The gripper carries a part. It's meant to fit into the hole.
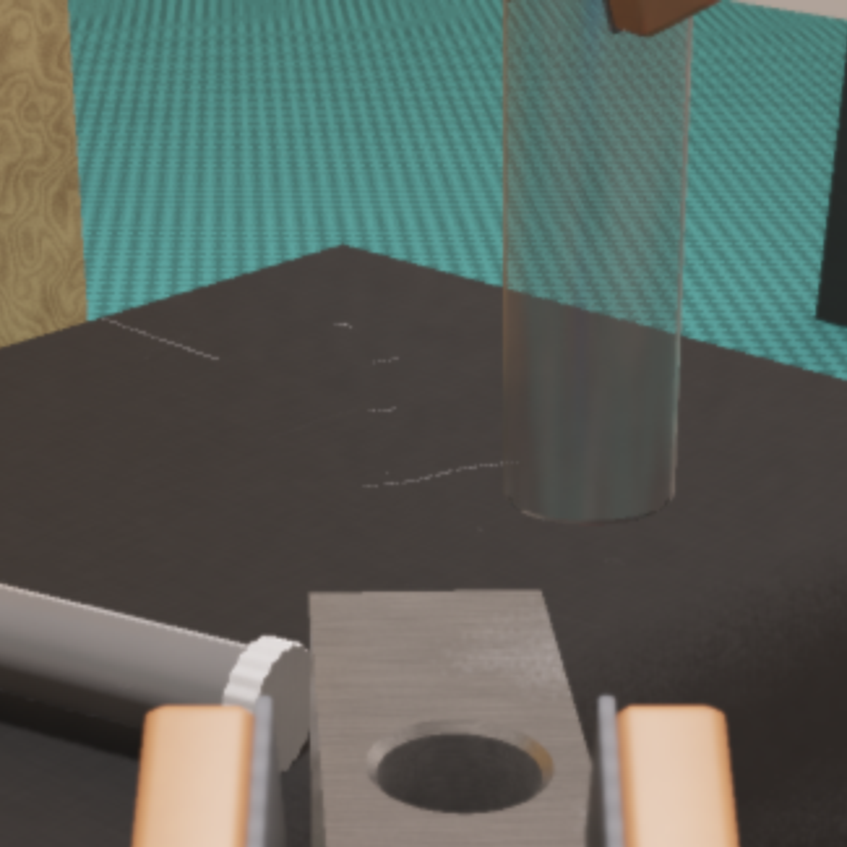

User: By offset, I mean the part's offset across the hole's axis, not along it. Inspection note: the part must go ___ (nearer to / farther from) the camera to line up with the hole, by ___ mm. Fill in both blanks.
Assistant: Nearer to, 4.2 mm

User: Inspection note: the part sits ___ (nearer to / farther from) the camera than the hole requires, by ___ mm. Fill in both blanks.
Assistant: Farther from, 4.2 mm

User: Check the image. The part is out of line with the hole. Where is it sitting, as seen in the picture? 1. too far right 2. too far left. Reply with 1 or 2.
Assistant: 1

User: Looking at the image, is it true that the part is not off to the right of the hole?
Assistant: No

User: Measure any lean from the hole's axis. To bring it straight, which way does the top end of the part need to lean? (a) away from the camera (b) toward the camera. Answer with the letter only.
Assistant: b

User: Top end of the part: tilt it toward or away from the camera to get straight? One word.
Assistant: toward

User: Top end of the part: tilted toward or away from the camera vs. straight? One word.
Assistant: away

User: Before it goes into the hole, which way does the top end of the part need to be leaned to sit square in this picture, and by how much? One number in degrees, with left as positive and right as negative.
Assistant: -2°

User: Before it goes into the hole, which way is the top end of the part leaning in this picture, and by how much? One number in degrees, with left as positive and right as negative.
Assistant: 2°
